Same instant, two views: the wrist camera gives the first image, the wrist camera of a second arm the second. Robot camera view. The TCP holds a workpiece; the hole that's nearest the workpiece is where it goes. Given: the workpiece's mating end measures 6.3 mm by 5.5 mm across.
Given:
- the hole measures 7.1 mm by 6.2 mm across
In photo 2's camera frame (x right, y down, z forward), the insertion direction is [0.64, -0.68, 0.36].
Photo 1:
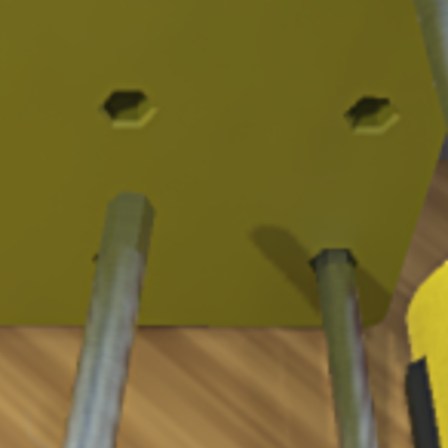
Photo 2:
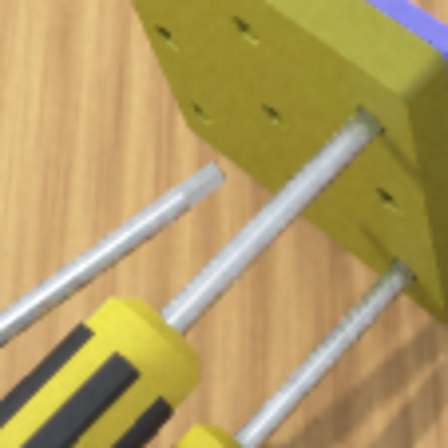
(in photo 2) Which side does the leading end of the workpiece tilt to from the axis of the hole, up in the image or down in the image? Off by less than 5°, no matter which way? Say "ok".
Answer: Down
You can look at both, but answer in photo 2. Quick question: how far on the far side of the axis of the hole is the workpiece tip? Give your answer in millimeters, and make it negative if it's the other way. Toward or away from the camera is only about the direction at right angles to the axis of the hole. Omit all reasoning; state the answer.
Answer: 0.1
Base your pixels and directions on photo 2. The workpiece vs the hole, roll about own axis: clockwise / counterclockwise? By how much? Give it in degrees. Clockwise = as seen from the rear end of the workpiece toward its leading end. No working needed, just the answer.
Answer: 2° clockwise
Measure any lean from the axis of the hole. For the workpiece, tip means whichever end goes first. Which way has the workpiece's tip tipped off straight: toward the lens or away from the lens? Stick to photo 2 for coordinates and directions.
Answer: Toward the lens, by 4°.
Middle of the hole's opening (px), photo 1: (127,109)
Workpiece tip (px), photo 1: (132,204)
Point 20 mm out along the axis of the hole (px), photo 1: (132,217)
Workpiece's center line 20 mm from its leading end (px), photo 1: (110,324)
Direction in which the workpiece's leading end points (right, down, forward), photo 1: [0.18, -0.84, 0.52]
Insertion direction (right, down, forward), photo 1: [0.01, -0.86, 0.51]
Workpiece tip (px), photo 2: (219,170)
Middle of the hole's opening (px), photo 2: (274,116)
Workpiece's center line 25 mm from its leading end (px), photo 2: (126,238)
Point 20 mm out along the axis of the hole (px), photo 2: (212,178)
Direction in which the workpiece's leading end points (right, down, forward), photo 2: [0.76, -0.57, 0.31]
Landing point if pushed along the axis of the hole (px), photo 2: (274,117)
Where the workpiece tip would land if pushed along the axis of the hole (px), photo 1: (127,110)
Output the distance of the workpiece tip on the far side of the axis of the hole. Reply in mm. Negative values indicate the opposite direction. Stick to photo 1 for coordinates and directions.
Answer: 0.2
